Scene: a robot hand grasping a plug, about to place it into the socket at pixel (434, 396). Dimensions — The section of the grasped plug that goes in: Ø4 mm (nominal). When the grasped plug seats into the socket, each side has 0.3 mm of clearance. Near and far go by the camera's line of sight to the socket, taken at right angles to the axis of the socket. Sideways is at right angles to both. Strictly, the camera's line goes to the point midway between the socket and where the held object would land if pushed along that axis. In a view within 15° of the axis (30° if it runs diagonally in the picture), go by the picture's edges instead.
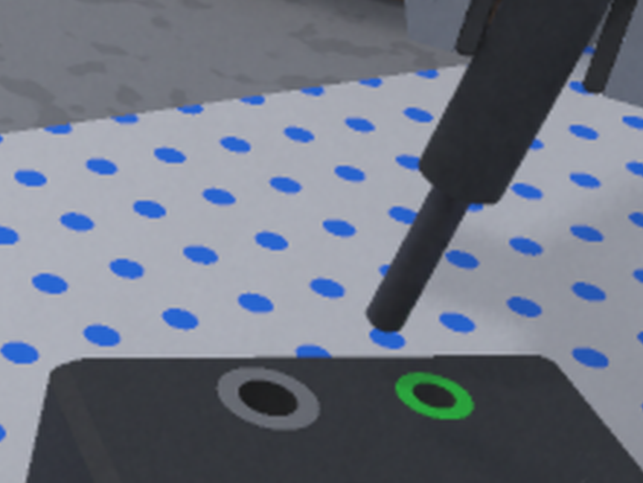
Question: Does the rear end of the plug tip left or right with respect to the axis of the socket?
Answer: right
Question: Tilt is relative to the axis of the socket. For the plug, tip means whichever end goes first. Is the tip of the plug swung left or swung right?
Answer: It's swung left.
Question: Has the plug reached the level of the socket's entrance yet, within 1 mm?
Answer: no
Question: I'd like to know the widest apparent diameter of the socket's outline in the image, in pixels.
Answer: 46 px
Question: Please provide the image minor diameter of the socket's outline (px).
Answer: 23 px
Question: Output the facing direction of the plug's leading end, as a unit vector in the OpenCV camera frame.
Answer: [-0.26, 0.77, 0.58]
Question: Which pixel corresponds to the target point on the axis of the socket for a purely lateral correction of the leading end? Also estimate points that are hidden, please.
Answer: [456, 335]
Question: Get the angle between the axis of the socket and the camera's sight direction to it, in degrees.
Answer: 58°
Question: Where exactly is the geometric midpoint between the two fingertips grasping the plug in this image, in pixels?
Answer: [527, 72]
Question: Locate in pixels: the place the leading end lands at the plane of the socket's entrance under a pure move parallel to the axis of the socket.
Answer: [361, 385]
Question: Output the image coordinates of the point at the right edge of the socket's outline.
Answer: [456, 403]
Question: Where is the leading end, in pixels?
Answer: [381, 323]
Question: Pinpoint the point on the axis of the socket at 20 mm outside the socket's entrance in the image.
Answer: [493, 231]
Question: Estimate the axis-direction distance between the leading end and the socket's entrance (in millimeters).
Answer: 8 mm
